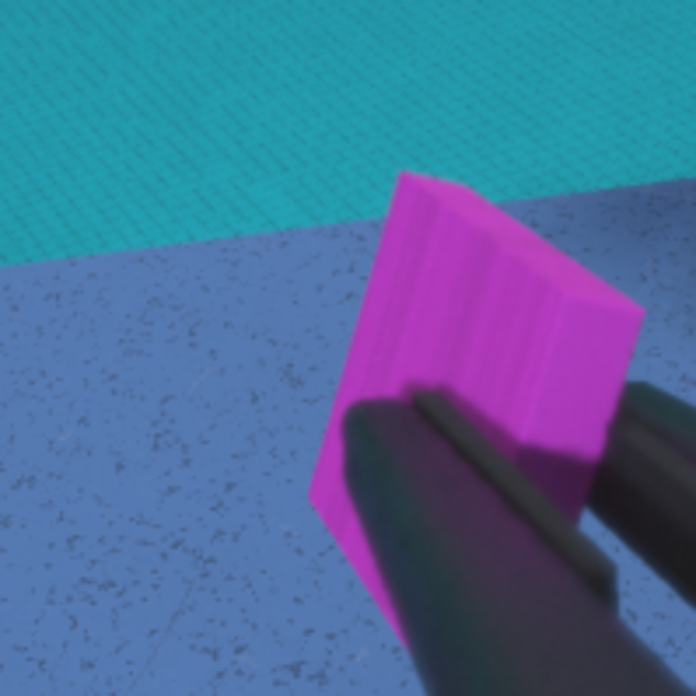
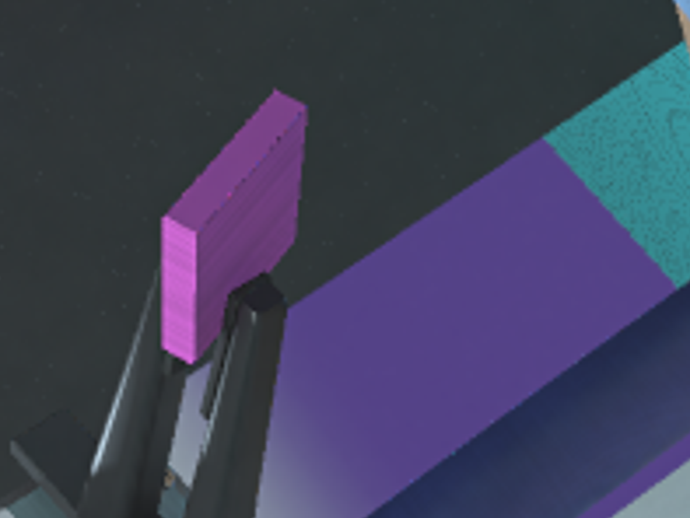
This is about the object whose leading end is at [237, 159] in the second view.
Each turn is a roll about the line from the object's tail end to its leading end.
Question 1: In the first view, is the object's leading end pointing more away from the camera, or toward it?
Away
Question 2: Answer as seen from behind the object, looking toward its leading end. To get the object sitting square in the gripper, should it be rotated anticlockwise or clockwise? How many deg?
17 deg anticlockwise
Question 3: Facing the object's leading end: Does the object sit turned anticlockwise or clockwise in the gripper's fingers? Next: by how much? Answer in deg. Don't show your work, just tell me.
17 deg anticlockwise
